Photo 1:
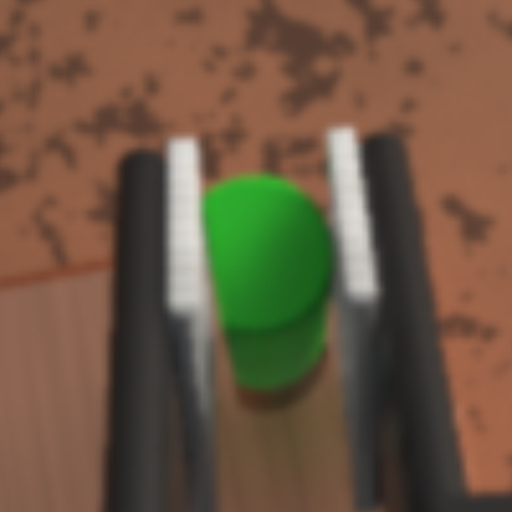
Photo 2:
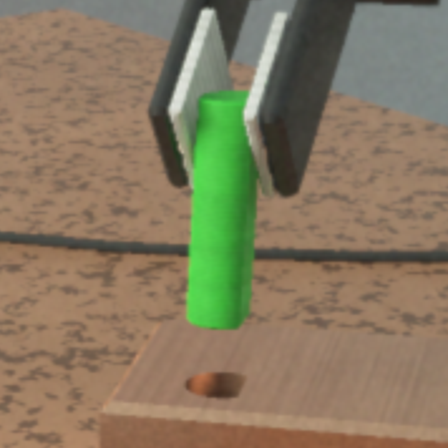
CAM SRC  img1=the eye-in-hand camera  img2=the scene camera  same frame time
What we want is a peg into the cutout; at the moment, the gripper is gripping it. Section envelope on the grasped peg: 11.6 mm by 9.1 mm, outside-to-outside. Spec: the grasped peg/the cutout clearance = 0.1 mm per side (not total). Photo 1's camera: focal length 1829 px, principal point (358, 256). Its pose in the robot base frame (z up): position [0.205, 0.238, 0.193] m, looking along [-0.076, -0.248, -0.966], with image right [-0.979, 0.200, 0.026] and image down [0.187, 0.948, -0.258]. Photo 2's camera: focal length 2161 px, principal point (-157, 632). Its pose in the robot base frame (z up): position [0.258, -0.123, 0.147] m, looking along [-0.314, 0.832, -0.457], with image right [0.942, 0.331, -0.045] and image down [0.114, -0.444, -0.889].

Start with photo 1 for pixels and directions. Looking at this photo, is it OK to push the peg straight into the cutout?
No. Swing the peg's top 5° up in the image, pivoting on its tip. Then push it straight in.
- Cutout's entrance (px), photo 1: (264, 350)
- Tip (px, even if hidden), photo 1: (262, 325)
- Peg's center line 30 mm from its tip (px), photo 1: (256, 266)
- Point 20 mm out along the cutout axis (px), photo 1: (259, 301)
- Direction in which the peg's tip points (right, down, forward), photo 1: [-0.04, 0.18, 0.98]
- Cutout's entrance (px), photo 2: (221, 385)
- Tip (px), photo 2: (223, 321)
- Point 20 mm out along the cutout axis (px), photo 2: (226, 264)
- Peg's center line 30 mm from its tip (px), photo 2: (235, 128)
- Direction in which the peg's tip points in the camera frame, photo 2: [0.01, 0.92, 0.39]
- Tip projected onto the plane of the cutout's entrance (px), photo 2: (221, 385)
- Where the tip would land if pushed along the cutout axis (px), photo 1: (265, 350)
